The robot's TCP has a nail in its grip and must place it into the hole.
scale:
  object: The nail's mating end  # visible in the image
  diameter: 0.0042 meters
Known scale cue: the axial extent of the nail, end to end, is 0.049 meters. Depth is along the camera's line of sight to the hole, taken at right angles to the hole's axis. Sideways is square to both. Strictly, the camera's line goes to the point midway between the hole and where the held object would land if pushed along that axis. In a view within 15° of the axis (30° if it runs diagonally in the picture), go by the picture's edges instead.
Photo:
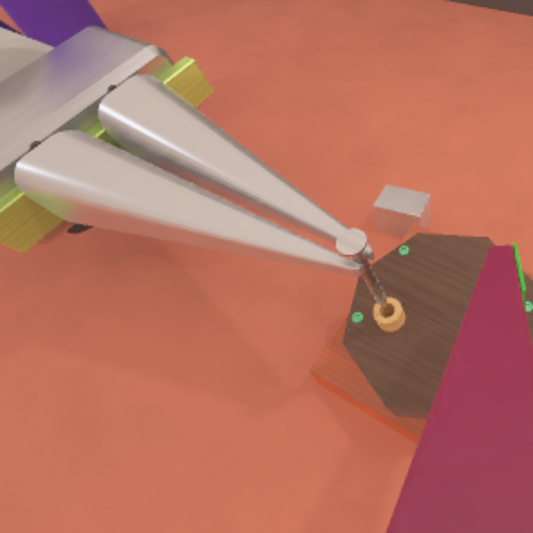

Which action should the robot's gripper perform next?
It's lined up and straight, so guide it straight in.
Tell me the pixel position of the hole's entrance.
(387, 310)
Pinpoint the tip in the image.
(385, 306)
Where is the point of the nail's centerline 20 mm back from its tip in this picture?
(373, 284)
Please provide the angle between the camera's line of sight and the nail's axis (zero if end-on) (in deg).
27
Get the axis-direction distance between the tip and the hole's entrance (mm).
4
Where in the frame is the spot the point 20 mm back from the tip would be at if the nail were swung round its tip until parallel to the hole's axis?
(373, 284)
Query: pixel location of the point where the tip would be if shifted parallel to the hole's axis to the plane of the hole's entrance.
(387, 310)
